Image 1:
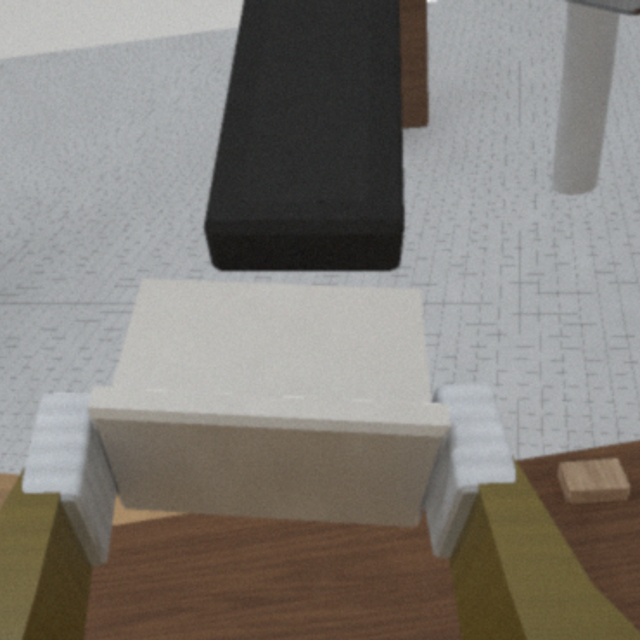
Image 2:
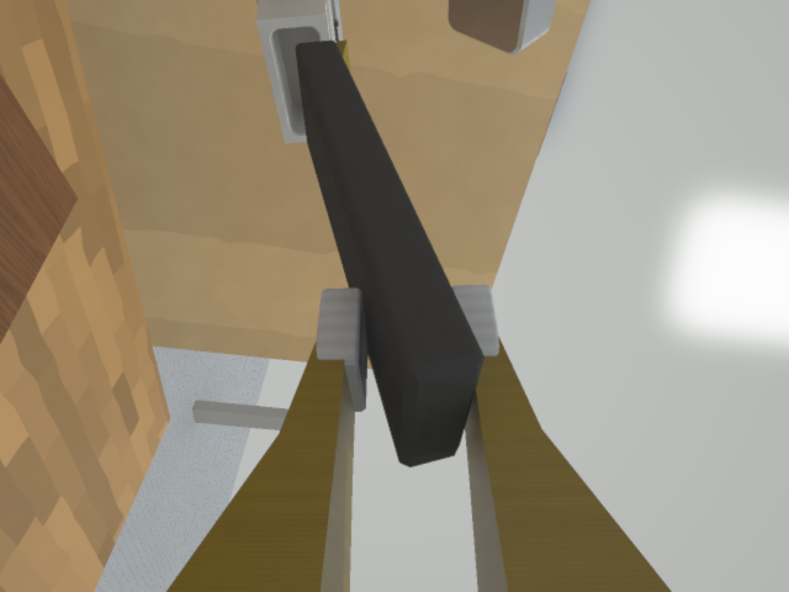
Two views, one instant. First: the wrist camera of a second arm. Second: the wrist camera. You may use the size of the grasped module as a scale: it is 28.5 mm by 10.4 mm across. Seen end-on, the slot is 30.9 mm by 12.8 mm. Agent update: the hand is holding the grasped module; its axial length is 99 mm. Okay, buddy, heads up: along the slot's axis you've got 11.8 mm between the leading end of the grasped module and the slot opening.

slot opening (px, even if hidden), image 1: (279, 333)
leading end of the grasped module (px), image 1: (302, 253)
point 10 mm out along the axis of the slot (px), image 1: (283, 286)
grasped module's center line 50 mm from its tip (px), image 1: (318, 47)
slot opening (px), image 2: (303, 85)
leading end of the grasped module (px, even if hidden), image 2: (320, 95)
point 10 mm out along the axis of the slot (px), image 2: (303, 102)
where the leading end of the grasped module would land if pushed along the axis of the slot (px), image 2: (318, 74)
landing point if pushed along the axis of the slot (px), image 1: (298, 309)

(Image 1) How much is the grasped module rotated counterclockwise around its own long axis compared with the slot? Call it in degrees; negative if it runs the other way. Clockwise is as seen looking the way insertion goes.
-3

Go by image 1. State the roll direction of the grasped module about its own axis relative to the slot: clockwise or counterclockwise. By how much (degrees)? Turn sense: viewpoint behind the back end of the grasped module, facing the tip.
clockwise, 3°

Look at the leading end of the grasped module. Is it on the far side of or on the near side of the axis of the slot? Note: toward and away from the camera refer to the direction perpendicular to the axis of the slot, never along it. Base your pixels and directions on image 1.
near side

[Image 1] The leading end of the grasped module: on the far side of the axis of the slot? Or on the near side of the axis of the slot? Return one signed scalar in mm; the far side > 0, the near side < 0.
-5

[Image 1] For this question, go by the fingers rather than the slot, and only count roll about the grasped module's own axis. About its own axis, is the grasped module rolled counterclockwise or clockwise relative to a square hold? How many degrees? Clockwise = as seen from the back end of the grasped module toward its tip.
clockwise, 3°

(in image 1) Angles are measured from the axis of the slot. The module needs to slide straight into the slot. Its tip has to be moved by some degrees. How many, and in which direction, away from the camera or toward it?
8 degrees, toward the camera.

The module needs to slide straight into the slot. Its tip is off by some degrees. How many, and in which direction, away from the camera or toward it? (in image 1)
8 degrees, away from the camera.

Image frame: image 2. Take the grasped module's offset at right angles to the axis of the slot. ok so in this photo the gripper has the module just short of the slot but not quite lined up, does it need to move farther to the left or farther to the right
farther to the left

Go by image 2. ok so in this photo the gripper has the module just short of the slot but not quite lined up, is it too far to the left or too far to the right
too far to the right
